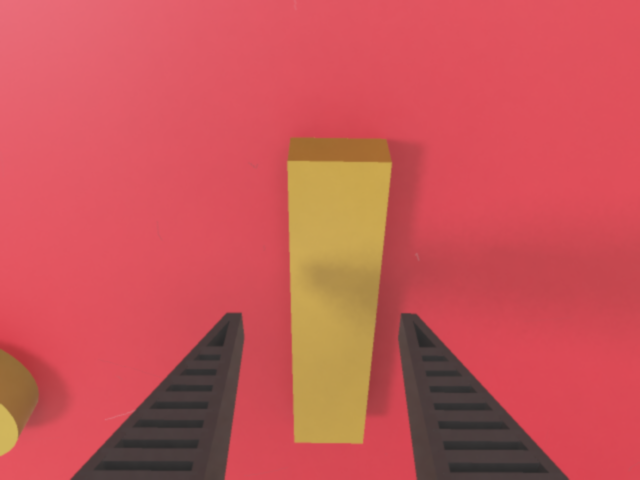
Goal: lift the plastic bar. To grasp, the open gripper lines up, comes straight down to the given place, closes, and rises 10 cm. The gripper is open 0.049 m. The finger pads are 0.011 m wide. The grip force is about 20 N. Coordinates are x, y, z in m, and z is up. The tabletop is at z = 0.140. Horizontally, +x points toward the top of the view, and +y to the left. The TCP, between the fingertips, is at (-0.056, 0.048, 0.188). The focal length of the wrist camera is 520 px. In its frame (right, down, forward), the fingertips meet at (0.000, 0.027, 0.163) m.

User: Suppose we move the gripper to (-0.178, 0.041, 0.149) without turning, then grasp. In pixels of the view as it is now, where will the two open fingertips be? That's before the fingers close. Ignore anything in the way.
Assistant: (288, 444) and (384, 444)

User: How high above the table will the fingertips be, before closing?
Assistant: 0.009 m

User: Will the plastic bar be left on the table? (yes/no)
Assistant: yes
